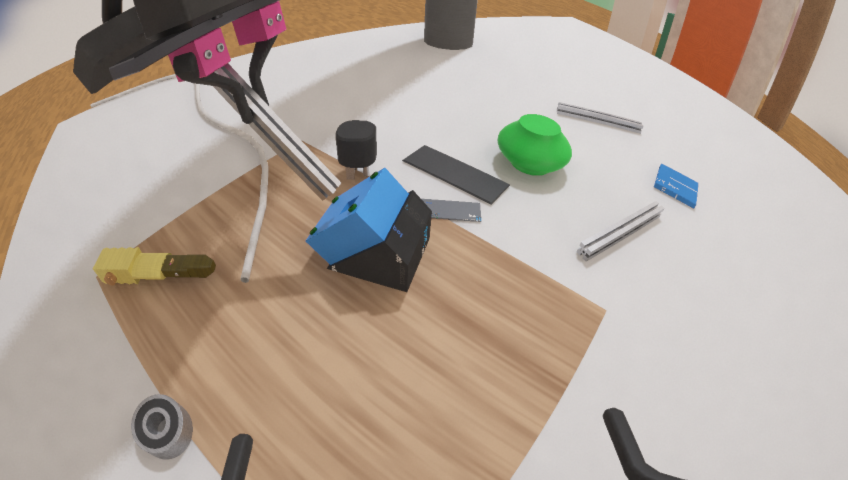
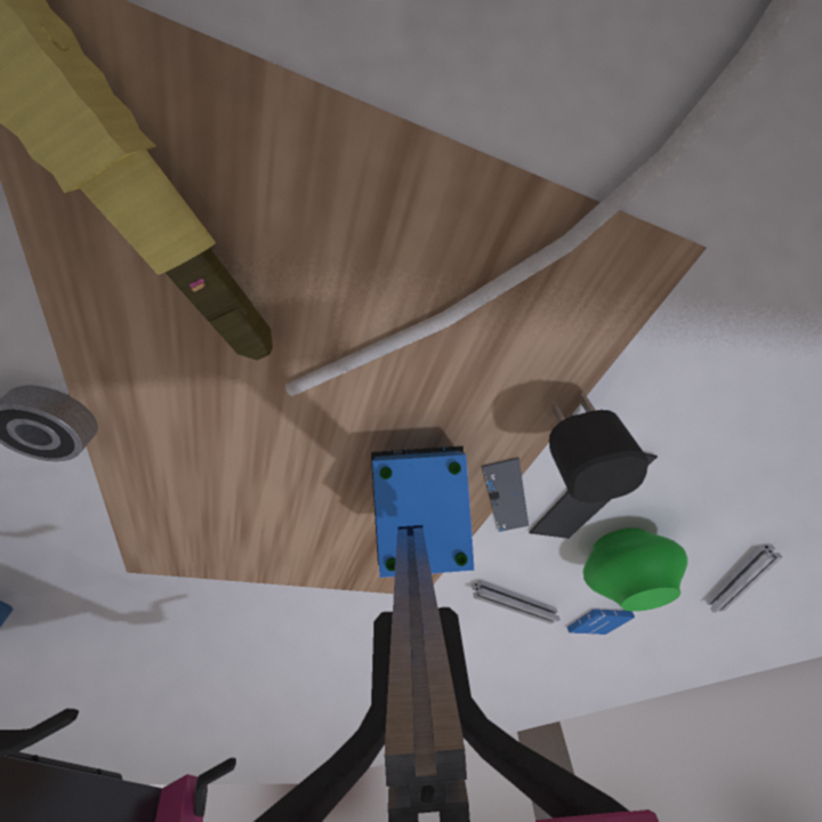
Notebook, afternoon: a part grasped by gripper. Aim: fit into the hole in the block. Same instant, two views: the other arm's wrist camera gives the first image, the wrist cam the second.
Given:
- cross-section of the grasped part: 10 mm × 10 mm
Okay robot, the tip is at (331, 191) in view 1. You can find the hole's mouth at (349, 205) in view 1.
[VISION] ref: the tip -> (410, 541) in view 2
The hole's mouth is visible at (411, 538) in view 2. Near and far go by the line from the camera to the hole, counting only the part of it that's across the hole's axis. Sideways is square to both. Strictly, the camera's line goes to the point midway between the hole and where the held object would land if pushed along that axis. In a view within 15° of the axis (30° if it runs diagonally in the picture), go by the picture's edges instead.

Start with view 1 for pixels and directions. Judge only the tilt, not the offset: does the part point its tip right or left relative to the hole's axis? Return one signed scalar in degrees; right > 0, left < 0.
0

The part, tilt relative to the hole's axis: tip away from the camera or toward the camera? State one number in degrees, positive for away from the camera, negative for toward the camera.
0

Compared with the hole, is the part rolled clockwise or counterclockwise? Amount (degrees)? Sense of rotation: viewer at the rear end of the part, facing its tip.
0 deg

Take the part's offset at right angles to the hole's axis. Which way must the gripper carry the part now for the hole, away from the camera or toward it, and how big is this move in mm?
Toward the camera, 2 mm.

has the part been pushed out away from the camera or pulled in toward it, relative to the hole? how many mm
pushed out away from the camera, 2 mm

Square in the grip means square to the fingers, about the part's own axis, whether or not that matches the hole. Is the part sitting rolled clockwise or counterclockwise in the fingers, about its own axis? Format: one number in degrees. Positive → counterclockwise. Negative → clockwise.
0
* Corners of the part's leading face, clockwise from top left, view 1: (330, 189), (341, 182), (333, 193), (322, 200)
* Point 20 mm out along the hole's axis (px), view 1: (324, 179)
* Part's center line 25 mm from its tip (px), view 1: (300, 159)
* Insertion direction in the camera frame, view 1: [0.62, 0.67, 0.41]
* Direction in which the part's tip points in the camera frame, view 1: [0.62, 0.67, 0.41]
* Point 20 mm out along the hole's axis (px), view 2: (412, 555)
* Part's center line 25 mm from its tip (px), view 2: (412, 565)
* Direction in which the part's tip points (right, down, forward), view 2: [-0.02, 0.04, 1.00]
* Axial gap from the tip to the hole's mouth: 12 mm
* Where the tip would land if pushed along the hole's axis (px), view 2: (410, 533)
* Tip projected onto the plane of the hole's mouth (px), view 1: (346, 206)
